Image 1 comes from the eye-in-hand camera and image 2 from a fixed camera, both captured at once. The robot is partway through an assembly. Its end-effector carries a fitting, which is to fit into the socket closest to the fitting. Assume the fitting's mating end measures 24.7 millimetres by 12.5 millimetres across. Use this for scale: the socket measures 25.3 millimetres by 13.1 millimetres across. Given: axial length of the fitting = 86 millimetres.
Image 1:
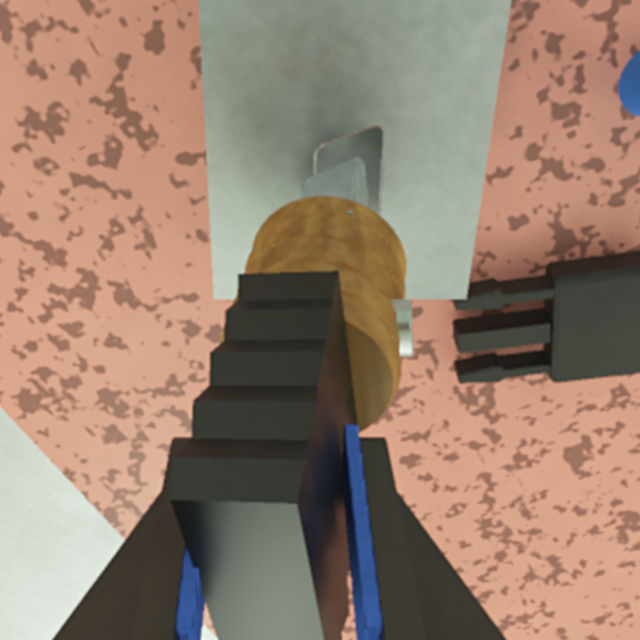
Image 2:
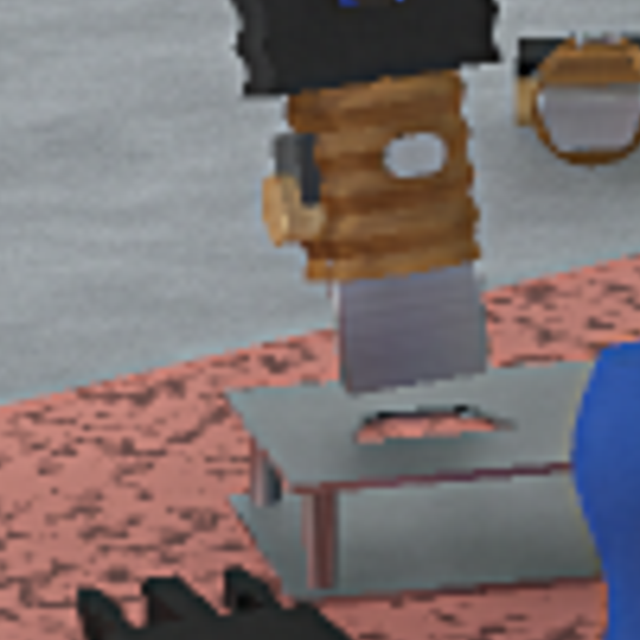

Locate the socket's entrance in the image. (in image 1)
(348, 187)
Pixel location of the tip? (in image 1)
(338, 213)
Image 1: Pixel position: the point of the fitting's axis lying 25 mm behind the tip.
(323, 286)
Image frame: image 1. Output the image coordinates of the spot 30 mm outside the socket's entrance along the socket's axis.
(361, 261)
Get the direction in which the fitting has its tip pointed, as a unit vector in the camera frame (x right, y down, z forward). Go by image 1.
[0.16, -0.58, 0.80]
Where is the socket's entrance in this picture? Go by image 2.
(426, 422)
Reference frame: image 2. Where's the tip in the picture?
(405, 381)
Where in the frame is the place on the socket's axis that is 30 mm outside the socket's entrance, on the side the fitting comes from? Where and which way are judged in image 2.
(425, 240)
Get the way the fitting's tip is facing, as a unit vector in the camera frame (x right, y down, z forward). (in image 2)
[0.15, 0.97, 0.16]
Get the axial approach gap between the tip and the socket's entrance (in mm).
6.4
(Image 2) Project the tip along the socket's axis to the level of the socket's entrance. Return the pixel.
(406, 419)
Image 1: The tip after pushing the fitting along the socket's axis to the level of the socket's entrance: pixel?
(336, 198)
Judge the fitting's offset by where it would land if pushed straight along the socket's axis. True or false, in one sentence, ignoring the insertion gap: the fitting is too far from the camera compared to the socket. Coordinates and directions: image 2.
True, it is too far from the camera.
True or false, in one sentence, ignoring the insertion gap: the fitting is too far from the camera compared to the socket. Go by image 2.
True, it is too far from the camera.
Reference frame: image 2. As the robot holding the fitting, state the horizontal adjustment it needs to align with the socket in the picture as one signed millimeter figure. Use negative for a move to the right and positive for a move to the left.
-3.1 mm
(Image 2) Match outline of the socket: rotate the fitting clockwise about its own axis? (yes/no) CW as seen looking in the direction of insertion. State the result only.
Yes
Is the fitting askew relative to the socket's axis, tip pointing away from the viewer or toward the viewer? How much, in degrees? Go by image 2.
8 degrees toward
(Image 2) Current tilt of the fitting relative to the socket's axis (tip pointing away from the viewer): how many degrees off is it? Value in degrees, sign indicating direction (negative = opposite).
-8
